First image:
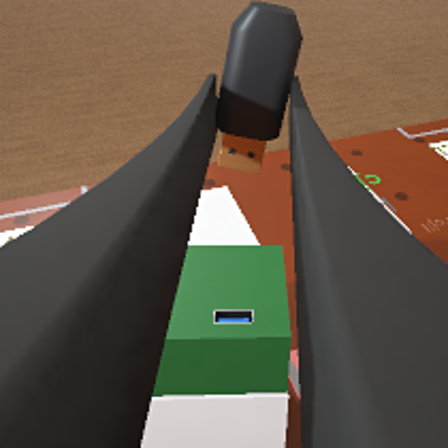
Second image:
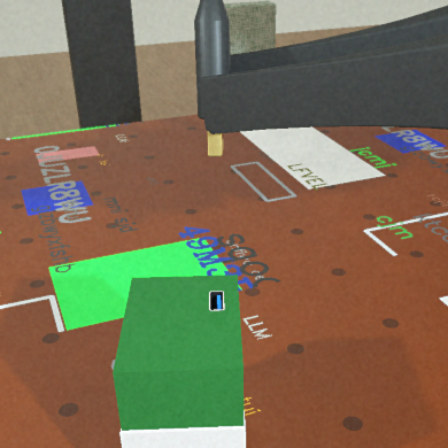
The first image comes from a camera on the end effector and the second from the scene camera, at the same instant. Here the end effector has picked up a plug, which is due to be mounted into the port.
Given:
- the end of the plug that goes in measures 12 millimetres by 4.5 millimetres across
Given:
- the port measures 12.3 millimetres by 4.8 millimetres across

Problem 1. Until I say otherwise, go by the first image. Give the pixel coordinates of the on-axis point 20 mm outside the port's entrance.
(234, 269)
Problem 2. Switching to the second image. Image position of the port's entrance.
(216, 300)
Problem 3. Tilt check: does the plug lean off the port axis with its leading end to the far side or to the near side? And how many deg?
10° to the near side
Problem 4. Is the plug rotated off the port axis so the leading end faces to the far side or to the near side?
near side
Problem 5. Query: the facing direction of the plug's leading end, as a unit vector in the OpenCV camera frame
[0.01, 0.92, 0.38]
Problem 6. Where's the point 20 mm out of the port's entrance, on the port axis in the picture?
(215, 255)
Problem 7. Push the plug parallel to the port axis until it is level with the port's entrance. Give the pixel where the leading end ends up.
(220, 299)
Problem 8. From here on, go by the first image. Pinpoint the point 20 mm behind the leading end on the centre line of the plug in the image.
(252, 103)
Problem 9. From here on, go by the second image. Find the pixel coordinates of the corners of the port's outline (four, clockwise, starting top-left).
(210, 292), (222, 291), (223, 309), (210, 310)
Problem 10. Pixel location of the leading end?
(216, 152)
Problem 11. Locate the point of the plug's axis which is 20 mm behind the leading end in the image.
(214, 90)
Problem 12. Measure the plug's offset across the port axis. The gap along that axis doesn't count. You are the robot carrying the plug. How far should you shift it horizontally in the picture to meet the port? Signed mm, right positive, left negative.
-1.4 mm
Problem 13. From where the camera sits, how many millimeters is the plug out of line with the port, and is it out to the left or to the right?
1.4 mm, to the right
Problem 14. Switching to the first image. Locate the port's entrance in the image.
(233, 316)
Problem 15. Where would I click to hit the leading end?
(238, 166)
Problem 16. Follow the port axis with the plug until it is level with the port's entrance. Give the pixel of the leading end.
(236, 319)
